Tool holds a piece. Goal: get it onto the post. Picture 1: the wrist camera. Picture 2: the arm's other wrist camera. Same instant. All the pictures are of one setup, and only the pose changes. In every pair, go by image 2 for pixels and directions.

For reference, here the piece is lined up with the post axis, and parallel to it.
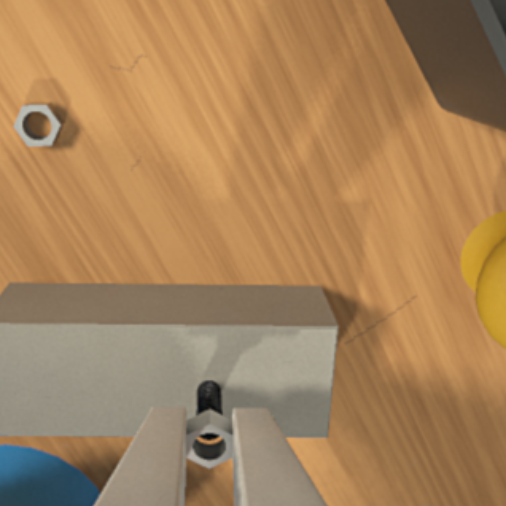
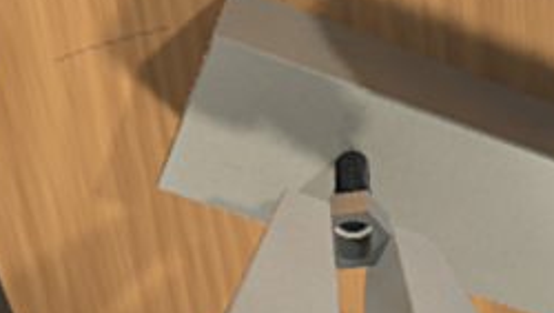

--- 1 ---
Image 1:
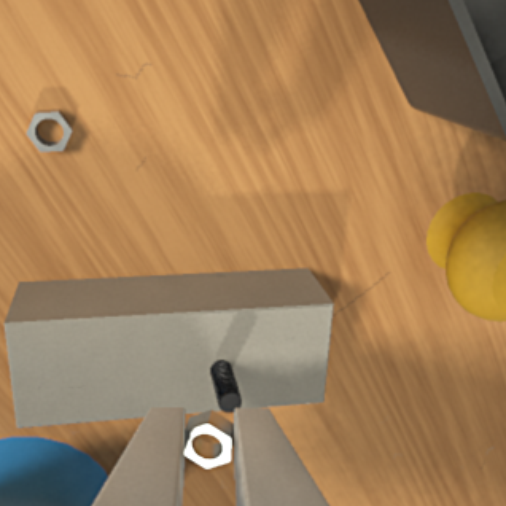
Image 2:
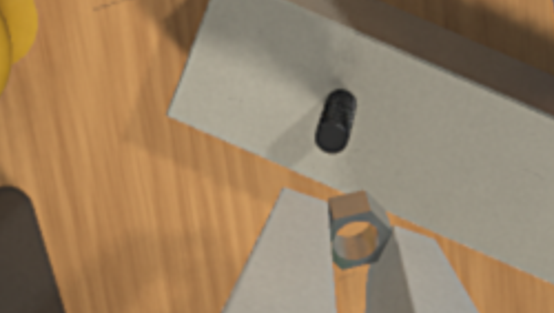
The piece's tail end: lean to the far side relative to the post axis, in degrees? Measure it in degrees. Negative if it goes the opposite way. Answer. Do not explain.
4

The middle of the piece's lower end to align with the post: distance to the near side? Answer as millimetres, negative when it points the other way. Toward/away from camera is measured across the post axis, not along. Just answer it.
5.0

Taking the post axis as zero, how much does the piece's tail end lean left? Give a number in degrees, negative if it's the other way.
-18

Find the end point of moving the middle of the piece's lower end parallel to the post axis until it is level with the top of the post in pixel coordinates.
(358, 174)

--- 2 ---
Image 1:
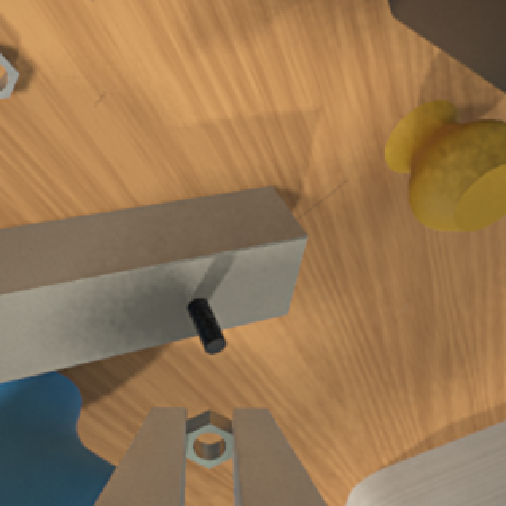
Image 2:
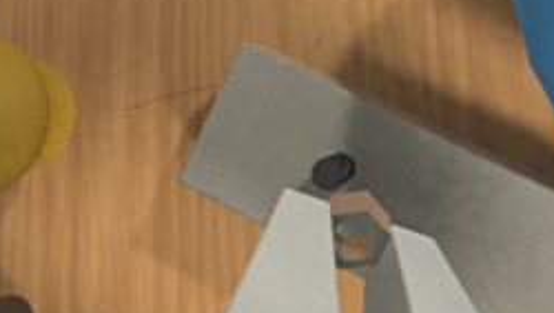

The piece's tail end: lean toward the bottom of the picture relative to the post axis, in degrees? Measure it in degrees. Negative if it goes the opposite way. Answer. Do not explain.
29

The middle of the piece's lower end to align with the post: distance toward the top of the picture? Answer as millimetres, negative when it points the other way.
4.5

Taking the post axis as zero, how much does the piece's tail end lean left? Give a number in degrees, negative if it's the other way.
-9

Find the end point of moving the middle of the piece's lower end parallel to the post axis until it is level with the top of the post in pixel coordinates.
(372, 201)

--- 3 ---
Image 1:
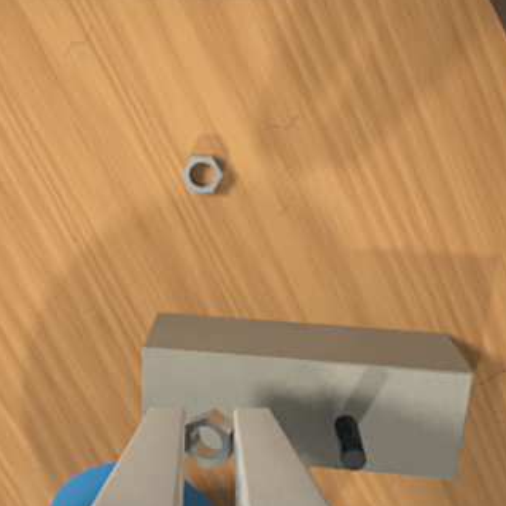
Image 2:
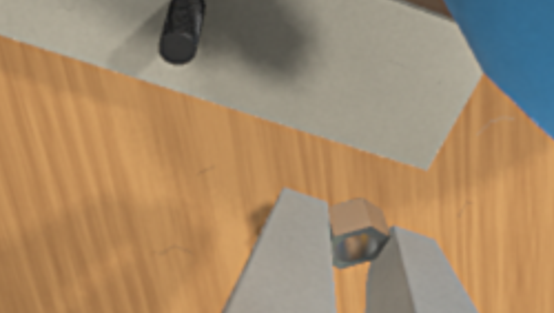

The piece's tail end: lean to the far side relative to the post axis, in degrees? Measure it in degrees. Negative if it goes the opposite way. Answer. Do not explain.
15

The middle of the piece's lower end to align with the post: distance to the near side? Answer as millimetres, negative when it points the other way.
21.8

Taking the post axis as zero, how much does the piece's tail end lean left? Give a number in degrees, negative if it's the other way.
-11

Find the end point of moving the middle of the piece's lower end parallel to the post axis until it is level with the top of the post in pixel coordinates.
(342, 170)

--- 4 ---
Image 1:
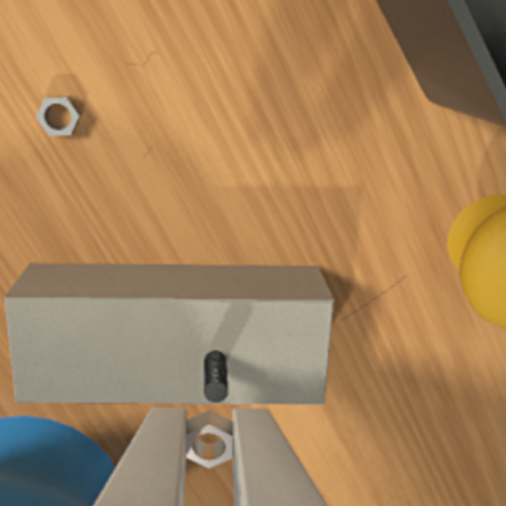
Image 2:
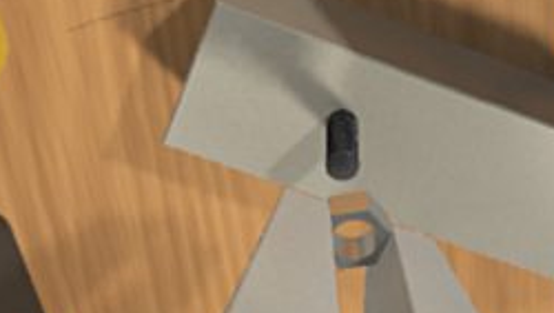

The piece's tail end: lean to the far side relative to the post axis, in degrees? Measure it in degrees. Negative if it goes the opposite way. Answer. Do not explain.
0

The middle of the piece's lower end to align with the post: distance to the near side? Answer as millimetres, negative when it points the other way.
0.4

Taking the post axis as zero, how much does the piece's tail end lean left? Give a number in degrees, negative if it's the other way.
-3

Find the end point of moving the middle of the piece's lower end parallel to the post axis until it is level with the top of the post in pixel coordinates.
(351, 169)

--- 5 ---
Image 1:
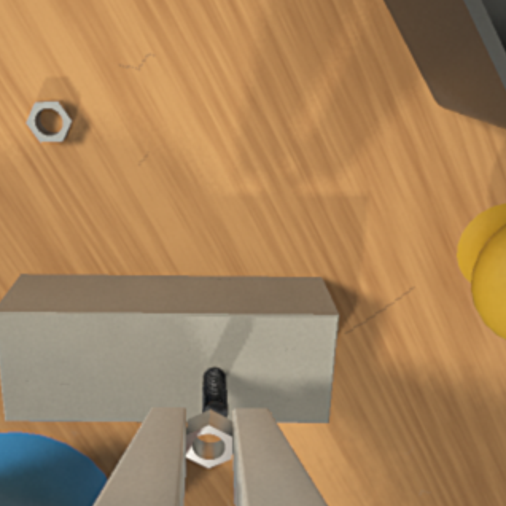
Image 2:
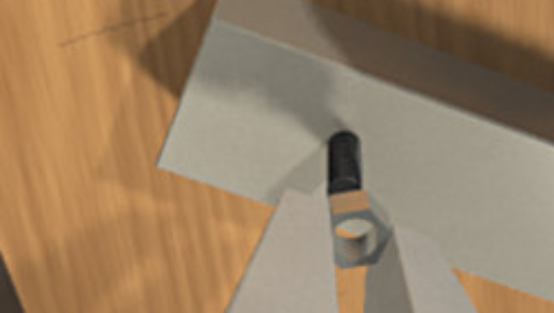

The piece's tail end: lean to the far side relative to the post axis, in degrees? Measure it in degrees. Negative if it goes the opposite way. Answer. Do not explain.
-1

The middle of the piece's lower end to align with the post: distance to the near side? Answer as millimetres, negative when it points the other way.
0.5

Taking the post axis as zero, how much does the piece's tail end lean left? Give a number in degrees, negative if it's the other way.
-4

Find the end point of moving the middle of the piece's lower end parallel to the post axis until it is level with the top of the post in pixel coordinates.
(351, 196)
